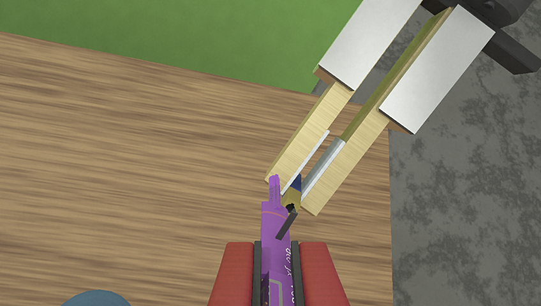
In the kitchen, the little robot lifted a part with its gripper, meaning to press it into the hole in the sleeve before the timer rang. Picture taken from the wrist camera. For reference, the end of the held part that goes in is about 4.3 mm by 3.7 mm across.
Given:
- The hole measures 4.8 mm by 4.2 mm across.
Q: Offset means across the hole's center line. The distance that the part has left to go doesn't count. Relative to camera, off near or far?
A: Near

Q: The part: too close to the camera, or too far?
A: Too close

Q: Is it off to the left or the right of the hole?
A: left

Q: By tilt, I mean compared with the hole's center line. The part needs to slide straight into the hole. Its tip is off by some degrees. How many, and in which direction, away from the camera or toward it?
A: 15 degrees, toward the camera.

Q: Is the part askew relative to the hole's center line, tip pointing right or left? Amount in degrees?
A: 8 degrees left

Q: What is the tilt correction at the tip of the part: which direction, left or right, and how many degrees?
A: Right, 8°

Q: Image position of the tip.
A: (274, 179)

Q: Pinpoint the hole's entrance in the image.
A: (290, 208)

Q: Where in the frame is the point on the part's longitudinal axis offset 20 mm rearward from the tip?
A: (275, 219)

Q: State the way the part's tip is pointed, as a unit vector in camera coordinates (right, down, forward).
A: [0.00, -0.50, 0.87]

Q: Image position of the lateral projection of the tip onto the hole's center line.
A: (286, 243)

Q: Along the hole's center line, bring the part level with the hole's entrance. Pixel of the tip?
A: (280, 156)
